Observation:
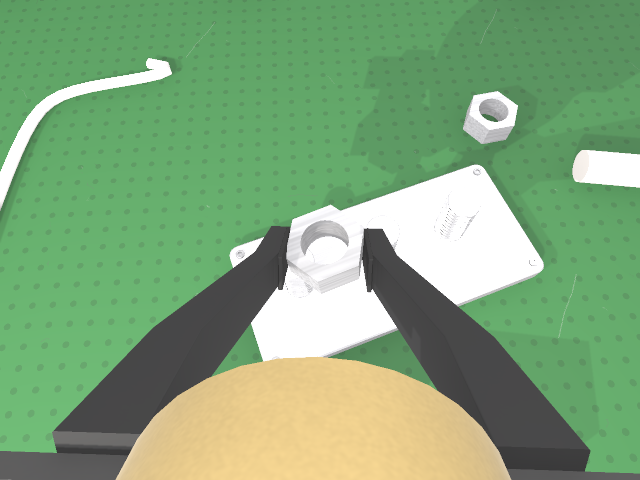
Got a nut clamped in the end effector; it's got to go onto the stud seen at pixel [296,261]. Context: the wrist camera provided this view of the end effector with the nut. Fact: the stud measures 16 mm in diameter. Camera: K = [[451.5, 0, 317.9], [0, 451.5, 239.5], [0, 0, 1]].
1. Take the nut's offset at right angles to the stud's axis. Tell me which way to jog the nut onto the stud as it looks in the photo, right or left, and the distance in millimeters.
Left, 12.5 millimeters
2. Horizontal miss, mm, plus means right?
12.5 mm
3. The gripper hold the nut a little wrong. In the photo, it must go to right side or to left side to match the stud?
Left side
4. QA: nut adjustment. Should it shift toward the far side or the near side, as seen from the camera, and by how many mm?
Far side, 9.9 mm
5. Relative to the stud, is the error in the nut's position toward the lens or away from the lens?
Toward the lens
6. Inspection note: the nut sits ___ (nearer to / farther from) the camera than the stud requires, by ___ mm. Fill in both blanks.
Nearer to, 9.9 mm
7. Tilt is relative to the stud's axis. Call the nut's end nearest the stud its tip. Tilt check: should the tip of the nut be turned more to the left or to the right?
left
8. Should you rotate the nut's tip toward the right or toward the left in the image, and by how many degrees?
Toward the left, 5°
